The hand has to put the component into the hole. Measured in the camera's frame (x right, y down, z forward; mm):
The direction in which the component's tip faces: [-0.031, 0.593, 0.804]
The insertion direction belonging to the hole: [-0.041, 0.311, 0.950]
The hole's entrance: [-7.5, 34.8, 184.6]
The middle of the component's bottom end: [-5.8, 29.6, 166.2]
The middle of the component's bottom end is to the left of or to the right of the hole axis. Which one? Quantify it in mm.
right, 0.9 mm

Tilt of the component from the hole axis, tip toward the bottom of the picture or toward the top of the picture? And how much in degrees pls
down, 18°

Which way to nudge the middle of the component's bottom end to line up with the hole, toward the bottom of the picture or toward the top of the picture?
up
